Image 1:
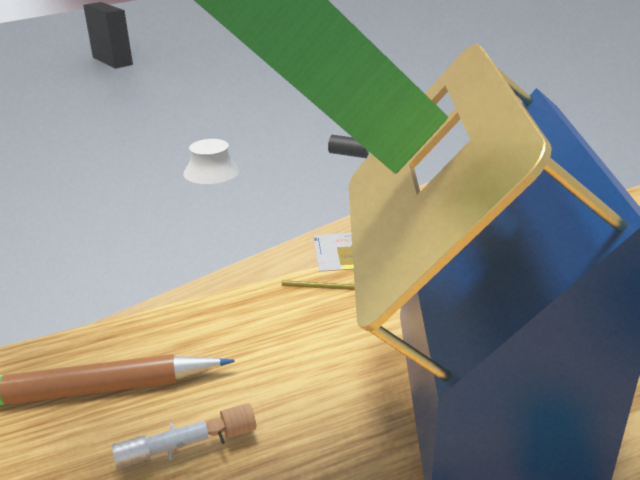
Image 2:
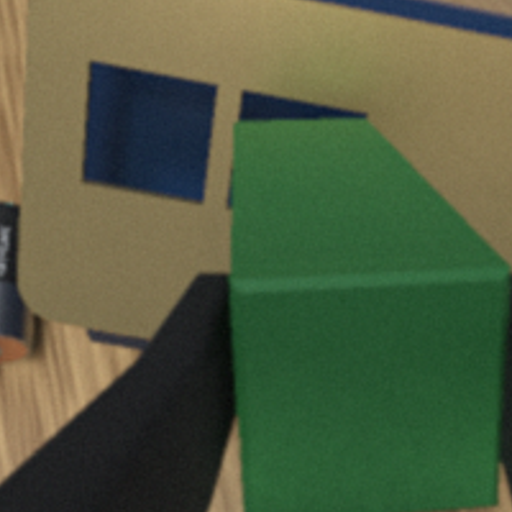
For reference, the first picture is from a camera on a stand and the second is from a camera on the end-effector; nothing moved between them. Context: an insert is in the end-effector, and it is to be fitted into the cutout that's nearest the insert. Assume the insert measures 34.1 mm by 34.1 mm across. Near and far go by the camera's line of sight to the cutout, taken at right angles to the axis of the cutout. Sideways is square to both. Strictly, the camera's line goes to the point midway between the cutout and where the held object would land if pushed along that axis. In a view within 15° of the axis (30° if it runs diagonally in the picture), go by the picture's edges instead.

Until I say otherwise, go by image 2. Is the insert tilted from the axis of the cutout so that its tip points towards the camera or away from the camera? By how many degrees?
6 deg away

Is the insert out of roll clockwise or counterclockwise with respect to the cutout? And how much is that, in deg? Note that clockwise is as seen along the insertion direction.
11 deg counterclockwise

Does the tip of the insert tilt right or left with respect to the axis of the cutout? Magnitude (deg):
7 deg left

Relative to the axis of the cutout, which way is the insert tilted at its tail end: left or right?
Right

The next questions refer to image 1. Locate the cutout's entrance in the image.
[437, 152]

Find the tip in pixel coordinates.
[410, 135]

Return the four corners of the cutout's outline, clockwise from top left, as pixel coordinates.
[457, 112], [470, 139], [416, 195], [408, 163]

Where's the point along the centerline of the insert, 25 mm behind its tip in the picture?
[373, 101]

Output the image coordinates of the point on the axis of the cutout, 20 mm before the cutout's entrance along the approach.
[406, 127]

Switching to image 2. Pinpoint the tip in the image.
[302, 184]

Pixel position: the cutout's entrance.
[295, 162]

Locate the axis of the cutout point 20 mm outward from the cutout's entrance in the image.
[289, 182]

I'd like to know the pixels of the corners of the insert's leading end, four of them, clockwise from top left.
[238, 125], [361, 122], [362, 239], [244, 244]

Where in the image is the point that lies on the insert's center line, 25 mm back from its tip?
[309, 207]

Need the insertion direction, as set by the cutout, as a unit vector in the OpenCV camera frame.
[0.01, -0.39, 0.92]

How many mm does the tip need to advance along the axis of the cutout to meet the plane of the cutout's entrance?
17.2 mm

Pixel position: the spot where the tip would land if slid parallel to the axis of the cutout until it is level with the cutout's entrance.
[306, 166]

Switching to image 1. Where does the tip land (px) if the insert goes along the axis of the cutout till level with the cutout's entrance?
[437, 156]

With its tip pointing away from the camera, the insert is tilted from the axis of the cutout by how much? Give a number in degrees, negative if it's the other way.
9

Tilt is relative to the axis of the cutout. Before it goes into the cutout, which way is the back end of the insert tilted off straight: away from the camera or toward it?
The back end is tilted 9° toward the camera.
